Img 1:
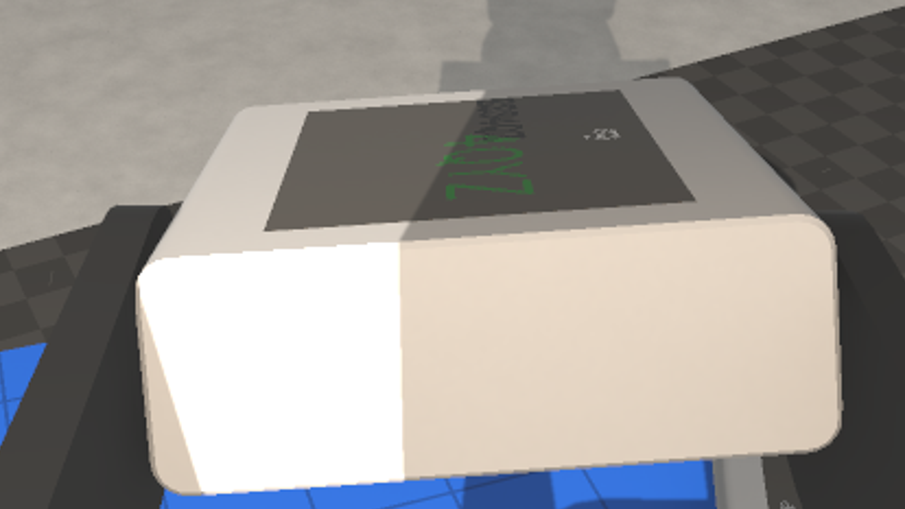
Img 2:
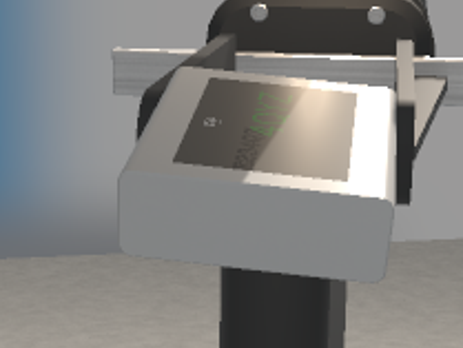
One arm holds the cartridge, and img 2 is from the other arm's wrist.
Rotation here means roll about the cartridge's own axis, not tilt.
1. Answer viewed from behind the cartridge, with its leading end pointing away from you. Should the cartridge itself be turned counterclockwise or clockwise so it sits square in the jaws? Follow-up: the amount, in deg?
Clockwise, 5°

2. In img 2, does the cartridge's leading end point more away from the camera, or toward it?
Toward

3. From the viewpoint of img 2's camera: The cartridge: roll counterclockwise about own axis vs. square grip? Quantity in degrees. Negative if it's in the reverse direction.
-5

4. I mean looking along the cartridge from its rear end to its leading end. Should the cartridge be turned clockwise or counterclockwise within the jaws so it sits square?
Clockwise

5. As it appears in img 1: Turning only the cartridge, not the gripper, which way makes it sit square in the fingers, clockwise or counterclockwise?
Clockwise
